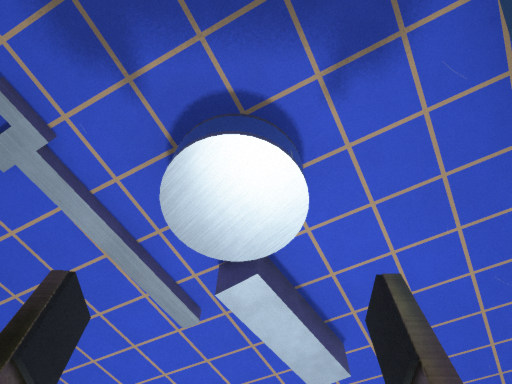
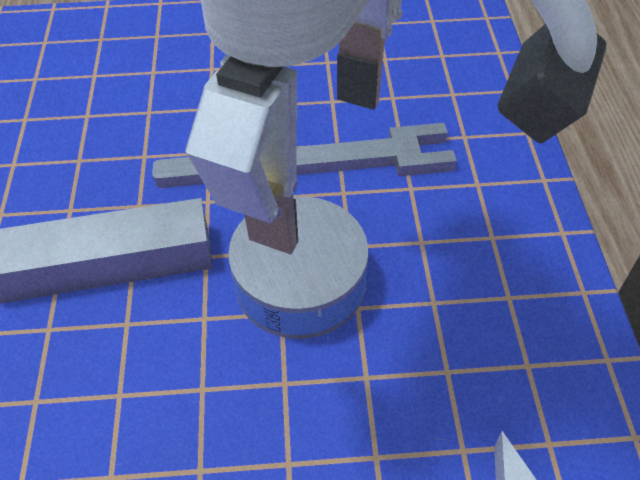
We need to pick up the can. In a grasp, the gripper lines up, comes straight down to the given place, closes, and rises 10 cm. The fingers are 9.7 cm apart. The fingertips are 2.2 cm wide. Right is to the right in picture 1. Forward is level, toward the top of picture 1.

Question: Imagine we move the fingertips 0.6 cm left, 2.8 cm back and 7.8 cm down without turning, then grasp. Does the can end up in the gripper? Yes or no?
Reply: No

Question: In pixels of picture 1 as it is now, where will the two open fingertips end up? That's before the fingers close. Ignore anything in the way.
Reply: (145, 226) and (314, 227)

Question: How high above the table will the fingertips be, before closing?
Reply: 4.1 cm
